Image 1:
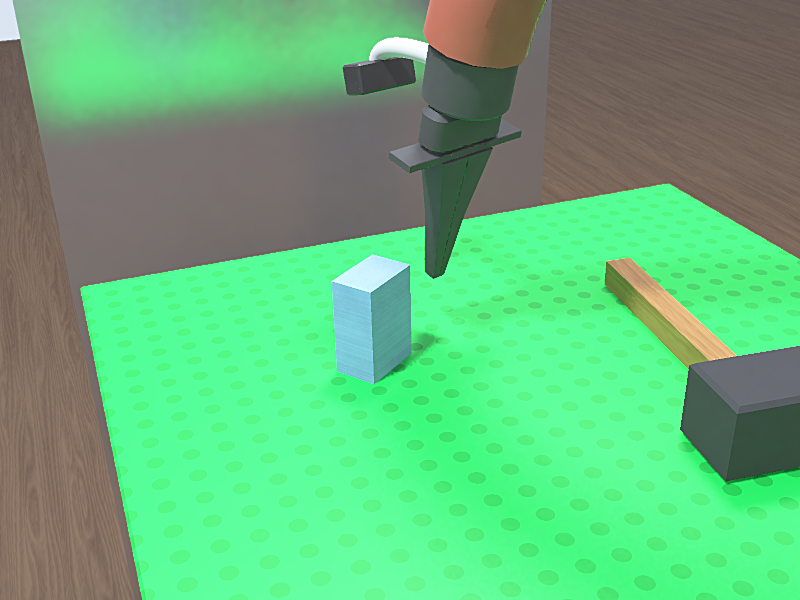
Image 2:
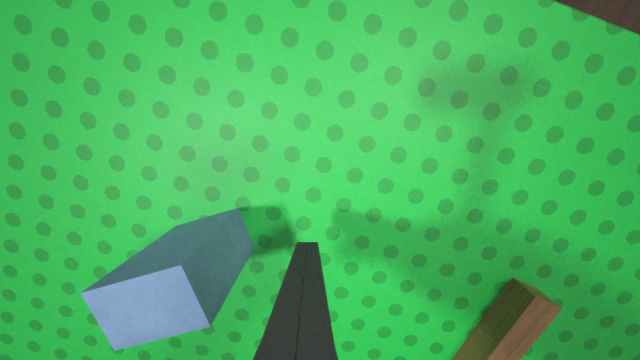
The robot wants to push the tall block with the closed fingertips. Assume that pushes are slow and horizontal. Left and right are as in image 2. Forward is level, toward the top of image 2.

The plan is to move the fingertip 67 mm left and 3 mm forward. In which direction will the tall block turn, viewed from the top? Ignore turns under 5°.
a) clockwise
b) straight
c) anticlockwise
c
